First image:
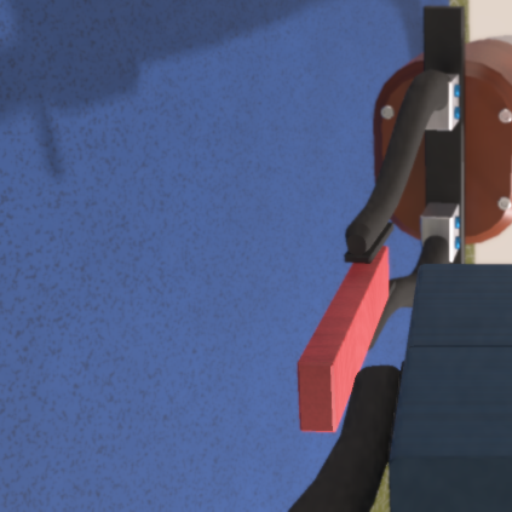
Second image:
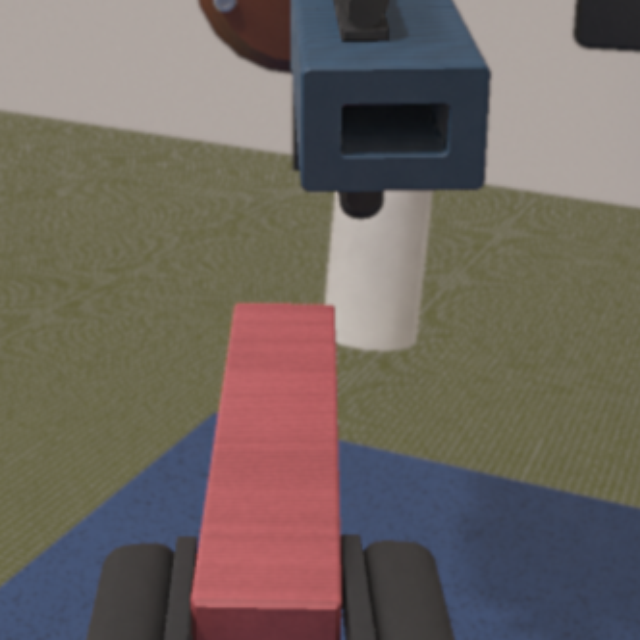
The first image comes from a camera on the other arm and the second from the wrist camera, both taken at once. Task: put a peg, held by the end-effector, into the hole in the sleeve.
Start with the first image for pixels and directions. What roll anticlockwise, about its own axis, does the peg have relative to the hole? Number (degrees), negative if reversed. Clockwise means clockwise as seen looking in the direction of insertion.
0
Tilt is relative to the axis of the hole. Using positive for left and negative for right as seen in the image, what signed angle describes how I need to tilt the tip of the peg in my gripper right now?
-3°
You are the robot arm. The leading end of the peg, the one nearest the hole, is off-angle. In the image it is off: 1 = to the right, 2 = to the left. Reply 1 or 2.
2
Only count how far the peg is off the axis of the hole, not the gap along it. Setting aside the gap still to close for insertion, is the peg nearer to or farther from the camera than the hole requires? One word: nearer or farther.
farther
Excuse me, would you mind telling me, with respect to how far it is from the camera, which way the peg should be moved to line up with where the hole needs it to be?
Nearer the camera
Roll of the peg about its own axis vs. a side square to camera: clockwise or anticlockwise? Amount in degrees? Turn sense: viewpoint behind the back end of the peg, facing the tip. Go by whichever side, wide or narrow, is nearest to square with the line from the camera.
clockwise, 25°
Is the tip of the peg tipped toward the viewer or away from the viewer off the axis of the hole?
toward
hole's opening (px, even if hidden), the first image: (469, 329)
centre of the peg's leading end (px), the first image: (316, 398)
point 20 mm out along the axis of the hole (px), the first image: (469, 282)
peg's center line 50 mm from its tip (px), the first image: (364, 294)
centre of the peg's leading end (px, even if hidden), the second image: (285, 324)
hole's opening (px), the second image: (394, 130)
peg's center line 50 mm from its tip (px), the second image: (272, 533)
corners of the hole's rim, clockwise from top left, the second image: (341, 105), (449, 104), (447, 154), (340, 156)
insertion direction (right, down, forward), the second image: [0.00, -0.39, 0.92]
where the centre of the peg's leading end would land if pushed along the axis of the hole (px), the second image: (284, 318)
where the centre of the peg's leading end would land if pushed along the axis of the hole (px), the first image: (314, 404)
